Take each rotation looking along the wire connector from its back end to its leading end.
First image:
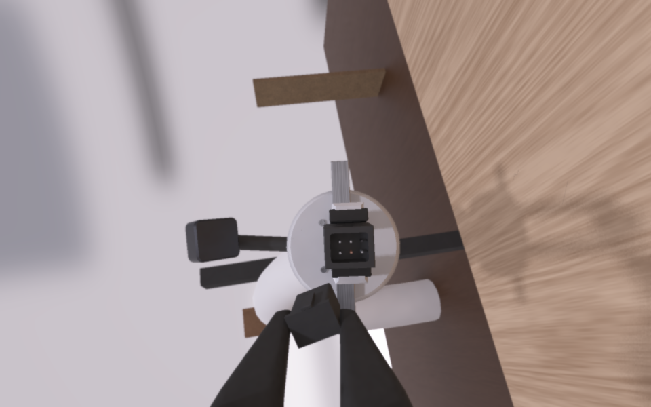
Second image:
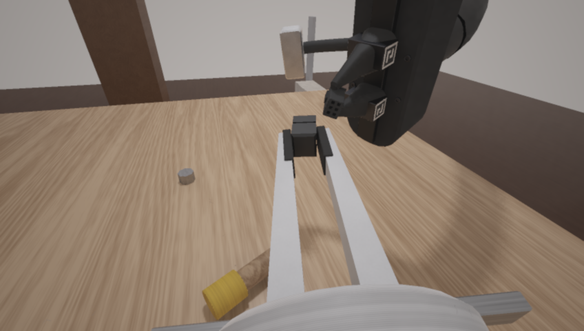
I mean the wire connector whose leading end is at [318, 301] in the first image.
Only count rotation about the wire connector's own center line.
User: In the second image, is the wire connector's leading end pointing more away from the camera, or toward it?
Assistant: Toward

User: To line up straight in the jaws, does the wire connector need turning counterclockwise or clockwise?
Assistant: Clockwise

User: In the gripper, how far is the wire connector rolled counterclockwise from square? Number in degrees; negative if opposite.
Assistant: 20
